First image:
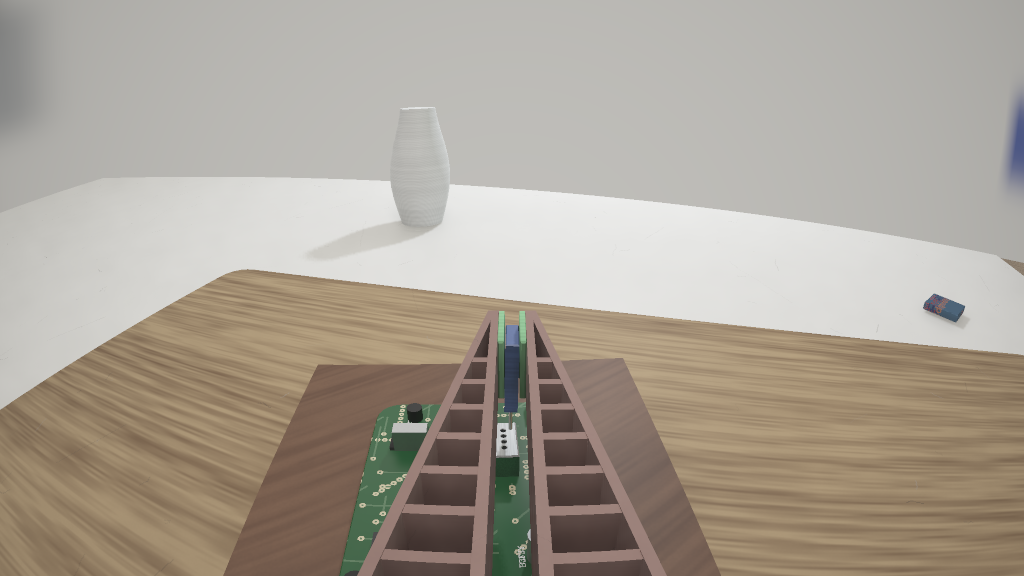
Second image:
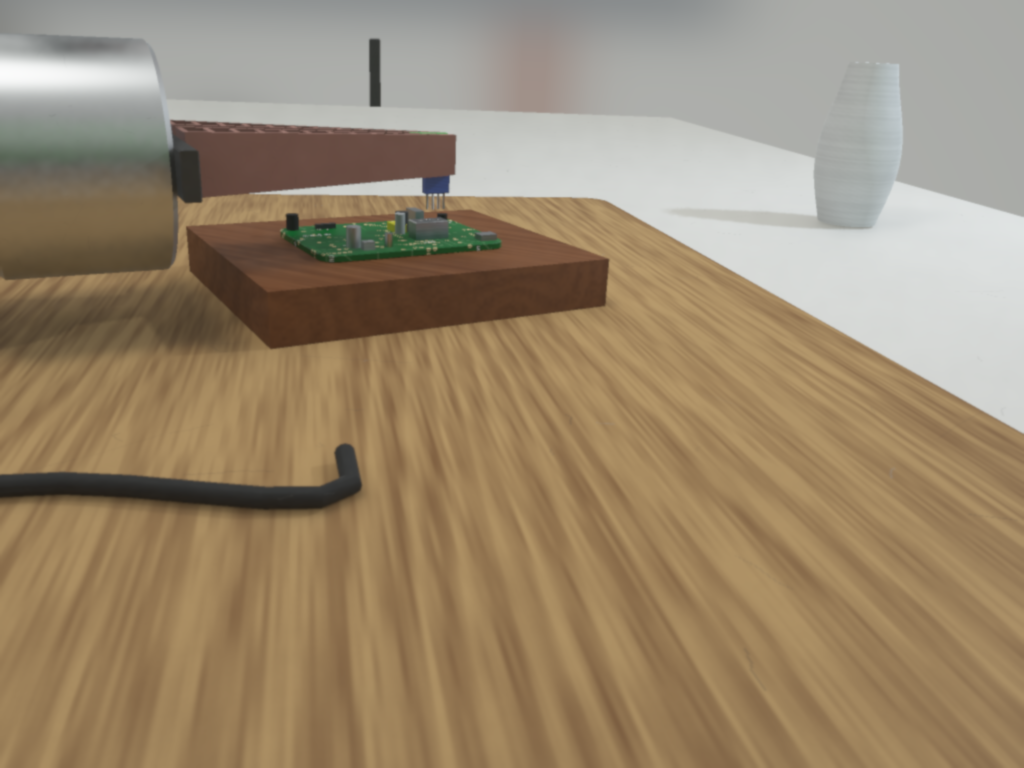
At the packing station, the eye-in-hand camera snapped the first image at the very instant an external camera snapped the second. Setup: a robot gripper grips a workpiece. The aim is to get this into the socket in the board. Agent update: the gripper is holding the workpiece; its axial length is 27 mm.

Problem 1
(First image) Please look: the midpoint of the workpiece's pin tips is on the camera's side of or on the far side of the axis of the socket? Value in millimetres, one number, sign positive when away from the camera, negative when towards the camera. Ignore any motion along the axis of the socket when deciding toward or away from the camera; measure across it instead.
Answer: 2.2
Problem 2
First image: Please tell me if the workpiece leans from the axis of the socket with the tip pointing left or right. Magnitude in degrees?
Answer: 1° left
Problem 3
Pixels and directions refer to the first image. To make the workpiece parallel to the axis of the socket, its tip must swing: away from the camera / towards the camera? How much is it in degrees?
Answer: 0°
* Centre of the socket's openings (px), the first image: (503, 438)
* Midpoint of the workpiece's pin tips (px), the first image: (510, 420)
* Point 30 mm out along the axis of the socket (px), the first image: (502, 345)
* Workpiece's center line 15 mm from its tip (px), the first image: (511, 375)
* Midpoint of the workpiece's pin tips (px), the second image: (435, 209)
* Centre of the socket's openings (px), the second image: (428, 219)
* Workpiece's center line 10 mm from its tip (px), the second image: (435, 185)
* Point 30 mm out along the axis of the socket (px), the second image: (429, 147)
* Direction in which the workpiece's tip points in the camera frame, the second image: [-0.05, 0.93, 0.37]
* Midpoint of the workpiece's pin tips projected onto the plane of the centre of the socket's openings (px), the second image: (435, 220)
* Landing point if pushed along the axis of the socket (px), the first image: (510, 433)
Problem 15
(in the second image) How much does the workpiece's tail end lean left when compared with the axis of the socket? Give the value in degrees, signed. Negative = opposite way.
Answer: 0
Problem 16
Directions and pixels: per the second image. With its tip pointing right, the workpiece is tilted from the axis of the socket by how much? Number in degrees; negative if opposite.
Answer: 0
